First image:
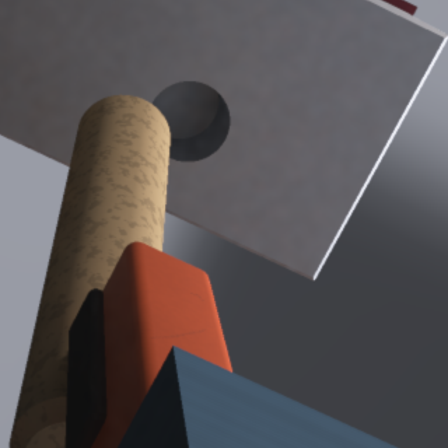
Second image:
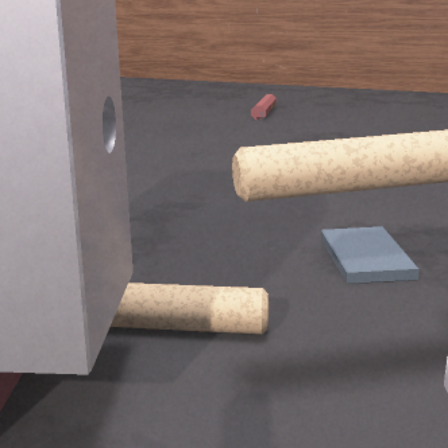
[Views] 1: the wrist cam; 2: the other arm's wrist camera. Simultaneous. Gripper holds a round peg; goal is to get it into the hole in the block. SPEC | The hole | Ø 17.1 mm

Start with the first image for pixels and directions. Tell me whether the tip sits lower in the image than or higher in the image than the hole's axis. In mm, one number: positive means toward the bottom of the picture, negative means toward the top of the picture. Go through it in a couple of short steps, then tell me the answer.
Tip at (124, 131), hole at (188, 121)
Gap along the axis ≈ 37.5 mm
Pushed straight in, it lands at (116, 89)
Its miss has a component of 32.0 px toward the top of the picture
Scale that way ≈ 4.78 px/mm
Offset = 32.0 / 4.78 = 6.7 mm
Answer: -6.7
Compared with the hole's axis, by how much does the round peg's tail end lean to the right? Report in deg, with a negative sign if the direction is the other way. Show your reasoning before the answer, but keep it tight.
Tip at (124, 131)
30 mm back along its center line: (111, 218)
If it were straight, that would be at (132, 176)
The difference has a component of 20.2 px to the left
At about 6.52 px/mm, that's 20.2 / 6.52 = 3.1 mm
Its tail end leans asin(3.1 / 30) = 6° that way, so its tip points to the right
Answer: -6
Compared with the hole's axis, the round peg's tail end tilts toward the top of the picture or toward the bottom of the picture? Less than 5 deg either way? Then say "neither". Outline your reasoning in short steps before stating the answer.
Tip at (124, 131)
30 mm back along its center line: (111, 218)
If it were straight, that would be at (132, 176)
The difference has a component of 43.3 px toward the bottom of the picture
At about 6.27 px/mm, that's 43.3 / 6.27 = 6.9 mm
Its tail end leans asin(6.9 / 30) = 13° that way, so its tip points toward the top of the picture
Answer: Down
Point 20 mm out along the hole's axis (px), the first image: (198, 145)
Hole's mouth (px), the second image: (109, 124)
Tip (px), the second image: (236, 175)
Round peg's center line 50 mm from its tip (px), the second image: (395, 160)
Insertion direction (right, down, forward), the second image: [-0.99, 0.02, 0.12]
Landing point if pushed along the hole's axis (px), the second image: (113, 175)
